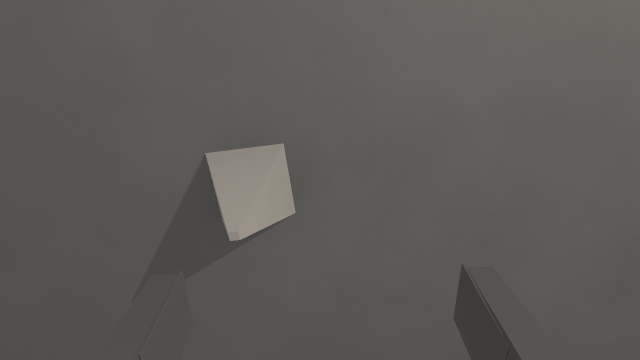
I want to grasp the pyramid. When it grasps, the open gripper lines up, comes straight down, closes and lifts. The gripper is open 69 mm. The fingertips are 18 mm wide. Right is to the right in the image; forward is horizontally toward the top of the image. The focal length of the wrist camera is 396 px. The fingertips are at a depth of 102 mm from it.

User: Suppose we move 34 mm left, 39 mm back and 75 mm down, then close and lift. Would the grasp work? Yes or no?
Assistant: No

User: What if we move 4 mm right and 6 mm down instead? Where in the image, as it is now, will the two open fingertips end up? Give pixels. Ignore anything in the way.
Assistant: (209, 282) and (464, 276)

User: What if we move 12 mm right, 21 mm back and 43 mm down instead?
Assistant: (260, 265) and (443, 260)

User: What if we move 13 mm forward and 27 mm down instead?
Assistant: (208, 203) and (434, 198)

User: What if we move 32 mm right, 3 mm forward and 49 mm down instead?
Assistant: (313, 199) and (502, 195)

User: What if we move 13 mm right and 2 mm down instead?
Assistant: (239, 293) and (503, 286)

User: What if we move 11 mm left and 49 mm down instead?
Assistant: (198, 207) and (385, 202)

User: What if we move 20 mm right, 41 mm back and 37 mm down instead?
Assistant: (284, 316) and (462, 311)

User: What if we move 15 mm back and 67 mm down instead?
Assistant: (239, 217) and (400, 213)
